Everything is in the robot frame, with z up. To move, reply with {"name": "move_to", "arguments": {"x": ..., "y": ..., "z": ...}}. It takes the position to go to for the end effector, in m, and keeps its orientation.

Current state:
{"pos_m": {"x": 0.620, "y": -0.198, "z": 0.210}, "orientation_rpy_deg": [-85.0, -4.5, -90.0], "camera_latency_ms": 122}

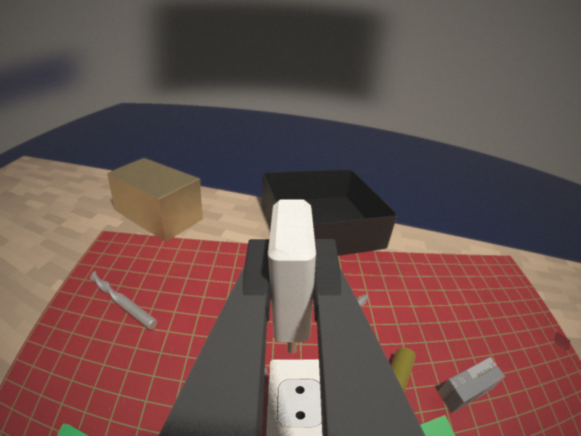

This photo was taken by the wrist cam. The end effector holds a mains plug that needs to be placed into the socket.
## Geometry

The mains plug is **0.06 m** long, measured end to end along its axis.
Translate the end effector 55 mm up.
{"name": "move_to", "arguments": {"x": 0.620, "y": -0.198, "z": 0.265}}
